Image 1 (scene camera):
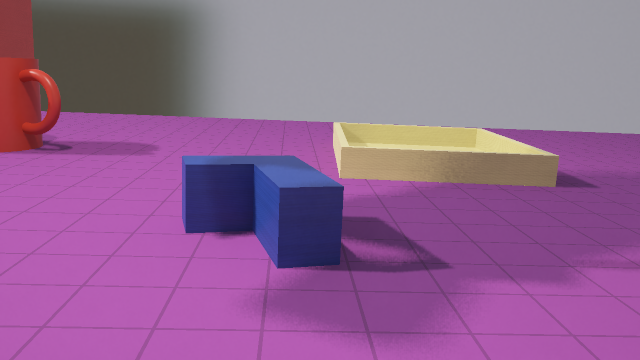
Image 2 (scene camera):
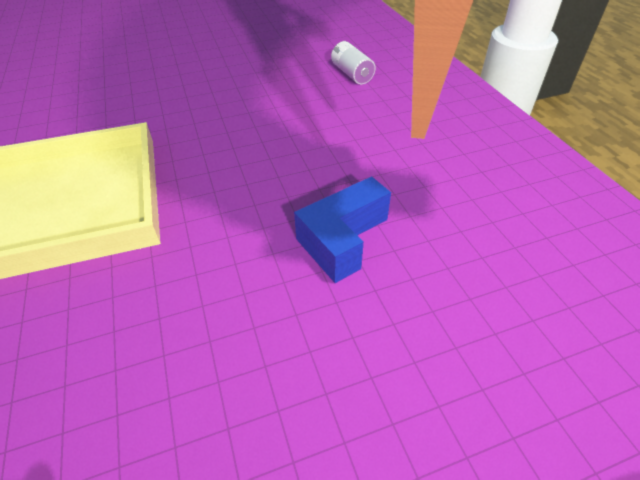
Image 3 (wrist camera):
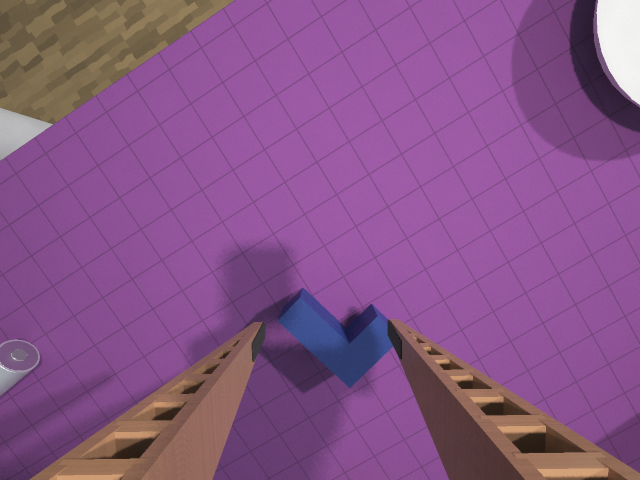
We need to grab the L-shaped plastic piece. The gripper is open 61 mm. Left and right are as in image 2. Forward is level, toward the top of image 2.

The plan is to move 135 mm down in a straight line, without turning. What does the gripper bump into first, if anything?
The table
